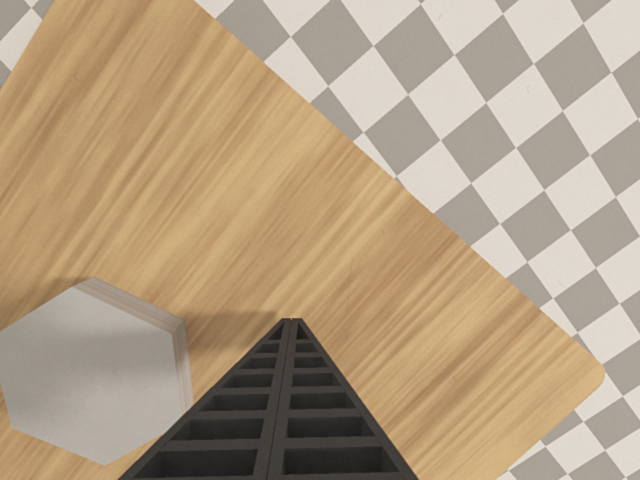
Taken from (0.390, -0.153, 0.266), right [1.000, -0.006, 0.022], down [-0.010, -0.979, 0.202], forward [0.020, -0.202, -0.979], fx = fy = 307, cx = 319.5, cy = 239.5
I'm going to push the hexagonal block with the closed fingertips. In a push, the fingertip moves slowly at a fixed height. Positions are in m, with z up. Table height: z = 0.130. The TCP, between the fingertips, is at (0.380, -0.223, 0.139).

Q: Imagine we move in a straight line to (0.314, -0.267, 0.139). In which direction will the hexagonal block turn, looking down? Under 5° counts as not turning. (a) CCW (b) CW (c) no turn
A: b

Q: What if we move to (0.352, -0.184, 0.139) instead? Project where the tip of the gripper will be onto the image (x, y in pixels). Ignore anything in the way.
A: (224, 251)

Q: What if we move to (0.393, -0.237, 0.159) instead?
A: (321, 393)
